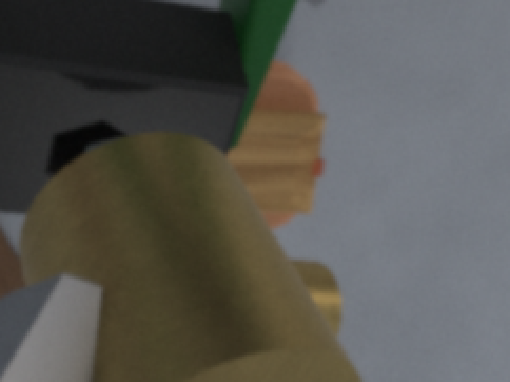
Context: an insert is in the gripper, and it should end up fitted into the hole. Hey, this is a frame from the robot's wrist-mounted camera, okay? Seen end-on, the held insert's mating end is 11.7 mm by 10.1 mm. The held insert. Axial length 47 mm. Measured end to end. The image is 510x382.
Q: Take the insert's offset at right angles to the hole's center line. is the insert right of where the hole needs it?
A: yes
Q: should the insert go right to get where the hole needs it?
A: no
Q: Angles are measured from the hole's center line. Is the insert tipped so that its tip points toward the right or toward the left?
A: Its tip points toward the left.
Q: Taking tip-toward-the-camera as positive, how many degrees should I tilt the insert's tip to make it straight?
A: -2 degrees
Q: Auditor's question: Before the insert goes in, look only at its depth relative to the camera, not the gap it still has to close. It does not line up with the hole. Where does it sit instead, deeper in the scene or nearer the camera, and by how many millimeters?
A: Nearer the camera, 7.4 mm
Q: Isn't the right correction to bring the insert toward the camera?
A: No
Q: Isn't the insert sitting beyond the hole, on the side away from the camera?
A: No
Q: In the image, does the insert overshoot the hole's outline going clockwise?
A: Yes.
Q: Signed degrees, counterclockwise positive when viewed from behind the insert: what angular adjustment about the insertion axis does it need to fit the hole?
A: +12
